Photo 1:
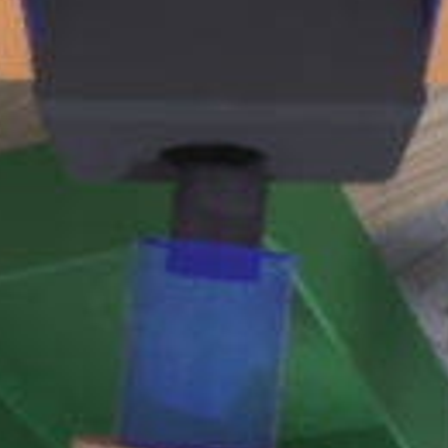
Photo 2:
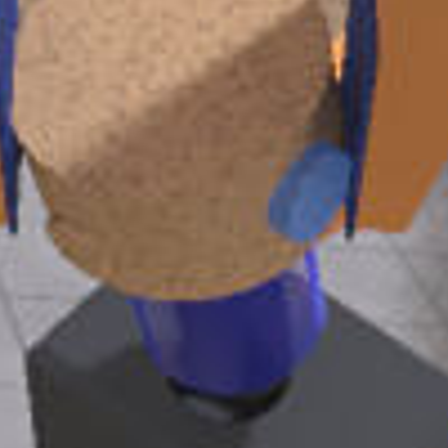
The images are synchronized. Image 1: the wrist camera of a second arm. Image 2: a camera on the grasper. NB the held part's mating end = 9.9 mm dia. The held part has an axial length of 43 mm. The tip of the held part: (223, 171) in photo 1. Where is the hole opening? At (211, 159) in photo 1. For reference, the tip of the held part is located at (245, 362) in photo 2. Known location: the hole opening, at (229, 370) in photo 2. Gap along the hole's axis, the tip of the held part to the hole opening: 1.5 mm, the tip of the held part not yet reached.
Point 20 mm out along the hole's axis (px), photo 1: (210, 347)
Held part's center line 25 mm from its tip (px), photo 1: (197, 409)
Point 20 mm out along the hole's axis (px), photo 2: (235, 238)
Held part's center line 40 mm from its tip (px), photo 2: (172, 84)
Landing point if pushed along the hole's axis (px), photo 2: (245, 371)
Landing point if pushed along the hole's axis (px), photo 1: (223, 157)
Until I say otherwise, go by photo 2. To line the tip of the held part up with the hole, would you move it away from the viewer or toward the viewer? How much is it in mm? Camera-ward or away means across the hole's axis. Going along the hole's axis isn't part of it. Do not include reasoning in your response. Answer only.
0 mm
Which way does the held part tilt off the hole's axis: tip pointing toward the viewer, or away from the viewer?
Away
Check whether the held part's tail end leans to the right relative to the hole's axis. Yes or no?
No
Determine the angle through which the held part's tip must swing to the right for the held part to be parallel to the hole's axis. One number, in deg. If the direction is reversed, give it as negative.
-9.9
